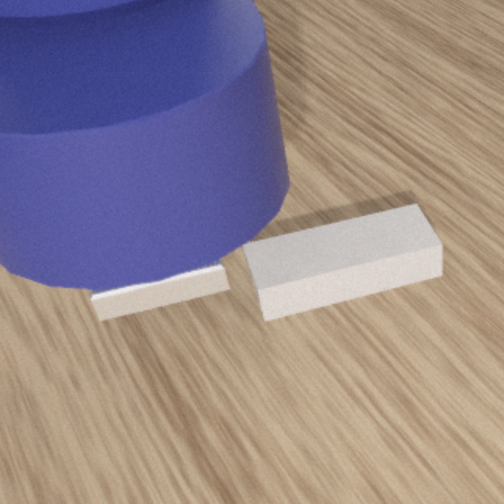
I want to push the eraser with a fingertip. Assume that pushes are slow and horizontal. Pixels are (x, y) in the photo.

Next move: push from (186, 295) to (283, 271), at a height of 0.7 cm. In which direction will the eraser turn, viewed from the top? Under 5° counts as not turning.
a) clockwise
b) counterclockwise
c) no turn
c
